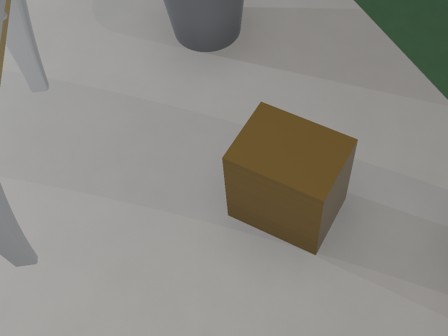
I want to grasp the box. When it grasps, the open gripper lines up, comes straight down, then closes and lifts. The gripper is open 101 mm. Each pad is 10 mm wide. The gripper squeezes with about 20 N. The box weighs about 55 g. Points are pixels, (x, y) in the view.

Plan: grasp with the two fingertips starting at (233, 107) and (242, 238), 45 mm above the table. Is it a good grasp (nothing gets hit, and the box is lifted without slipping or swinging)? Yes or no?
No
